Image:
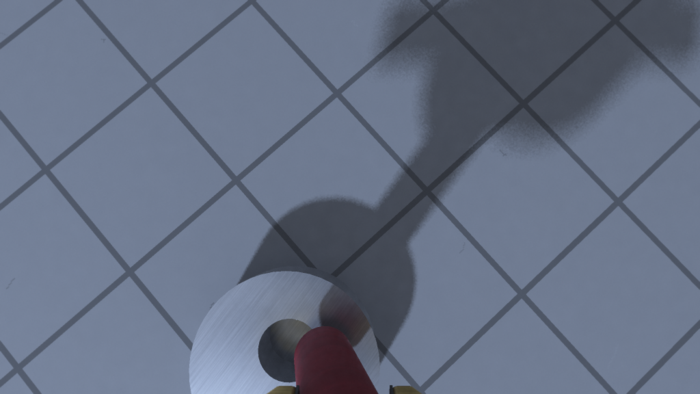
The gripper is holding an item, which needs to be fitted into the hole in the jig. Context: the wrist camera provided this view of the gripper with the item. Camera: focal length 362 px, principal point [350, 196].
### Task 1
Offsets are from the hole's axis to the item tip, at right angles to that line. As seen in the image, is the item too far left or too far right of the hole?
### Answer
Too far right

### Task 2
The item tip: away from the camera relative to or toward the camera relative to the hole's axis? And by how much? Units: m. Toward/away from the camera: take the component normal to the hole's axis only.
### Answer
0.0050 m toward

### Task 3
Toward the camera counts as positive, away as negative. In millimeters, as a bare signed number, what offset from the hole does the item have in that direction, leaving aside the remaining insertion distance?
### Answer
5.0

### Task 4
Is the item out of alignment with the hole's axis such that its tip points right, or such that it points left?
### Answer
Left

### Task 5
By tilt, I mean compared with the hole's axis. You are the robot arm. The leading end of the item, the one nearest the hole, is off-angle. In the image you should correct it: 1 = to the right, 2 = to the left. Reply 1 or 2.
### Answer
1

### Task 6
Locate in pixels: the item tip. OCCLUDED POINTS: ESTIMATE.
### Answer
[323, 355]

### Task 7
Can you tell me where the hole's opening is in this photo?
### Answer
[288, 350]

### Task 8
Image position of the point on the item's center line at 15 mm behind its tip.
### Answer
[328, 373]

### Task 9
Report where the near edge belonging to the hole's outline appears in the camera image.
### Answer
[299, 320]

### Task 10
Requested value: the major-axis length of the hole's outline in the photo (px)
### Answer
64

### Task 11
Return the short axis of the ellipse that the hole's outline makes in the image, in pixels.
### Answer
61

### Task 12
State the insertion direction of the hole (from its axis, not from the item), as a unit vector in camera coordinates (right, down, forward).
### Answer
[0.00, 0.10, 1.00]

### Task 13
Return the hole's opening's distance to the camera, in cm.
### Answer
14.4 cm

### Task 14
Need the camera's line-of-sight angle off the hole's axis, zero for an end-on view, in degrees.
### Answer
19

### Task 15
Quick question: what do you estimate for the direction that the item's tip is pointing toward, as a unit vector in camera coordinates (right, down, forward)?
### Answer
[-0.18, 0.07, 0.98]

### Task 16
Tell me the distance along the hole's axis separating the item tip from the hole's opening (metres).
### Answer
0.0078

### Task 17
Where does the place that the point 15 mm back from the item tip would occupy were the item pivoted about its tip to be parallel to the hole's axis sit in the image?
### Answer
[319, 372]

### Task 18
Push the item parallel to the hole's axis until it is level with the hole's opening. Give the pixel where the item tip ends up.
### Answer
[324, 348]

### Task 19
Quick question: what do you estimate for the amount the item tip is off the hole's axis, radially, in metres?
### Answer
0.0130

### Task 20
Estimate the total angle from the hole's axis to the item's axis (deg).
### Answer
10
